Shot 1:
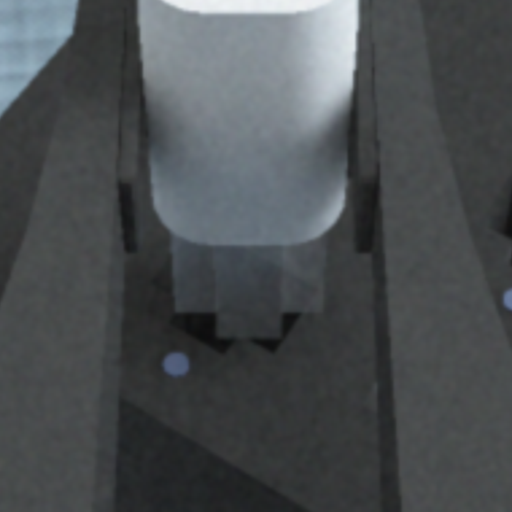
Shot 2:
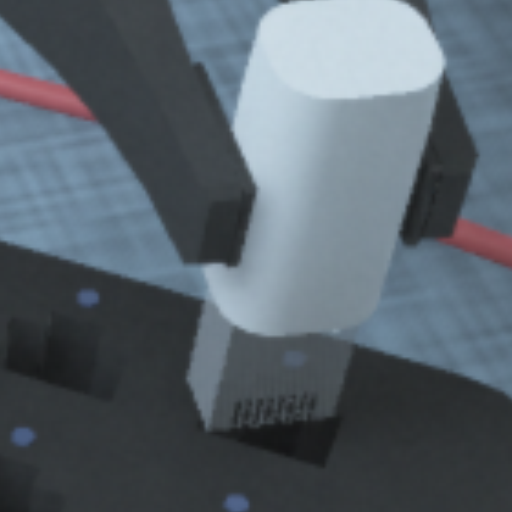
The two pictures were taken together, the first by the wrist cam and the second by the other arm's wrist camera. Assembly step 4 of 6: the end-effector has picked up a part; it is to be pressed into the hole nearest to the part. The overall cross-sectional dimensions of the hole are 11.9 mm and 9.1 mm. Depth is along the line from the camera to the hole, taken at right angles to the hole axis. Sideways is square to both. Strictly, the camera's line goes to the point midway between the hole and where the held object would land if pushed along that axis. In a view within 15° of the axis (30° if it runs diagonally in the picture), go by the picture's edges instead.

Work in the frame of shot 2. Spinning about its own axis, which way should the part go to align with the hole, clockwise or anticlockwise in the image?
It should go clockwise.

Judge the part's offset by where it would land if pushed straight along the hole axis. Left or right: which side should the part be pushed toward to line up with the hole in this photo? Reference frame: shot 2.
right
